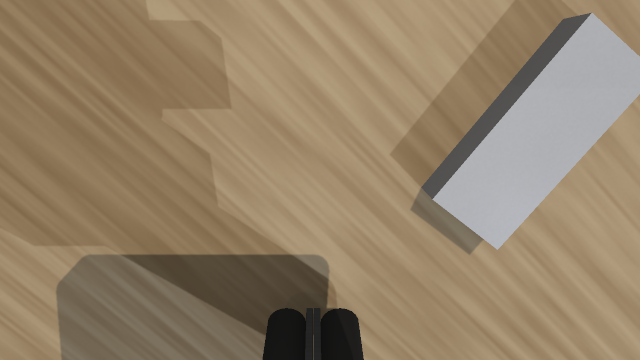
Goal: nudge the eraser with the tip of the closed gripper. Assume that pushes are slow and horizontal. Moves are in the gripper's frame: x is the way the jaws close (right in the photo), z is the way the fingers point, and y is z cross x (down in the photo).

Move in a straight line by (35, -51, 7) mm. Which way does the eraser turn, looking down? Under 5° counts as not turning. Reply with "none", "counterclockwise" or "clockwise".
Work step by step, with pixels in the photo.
The push goes from (313, 334) to (455, 146).
In the photo, it goes mostly up.
The center of mass is at (530, 135).
The push's line passes left of the center of mass.
Pushing up, left of the center of mass, turns it clockwise.
Answer: clockwise

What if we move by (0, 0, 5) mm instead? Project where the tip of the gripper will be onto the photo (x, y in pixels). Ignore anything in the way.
(313, 322)

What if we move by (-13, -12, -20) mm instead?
(253, 354)
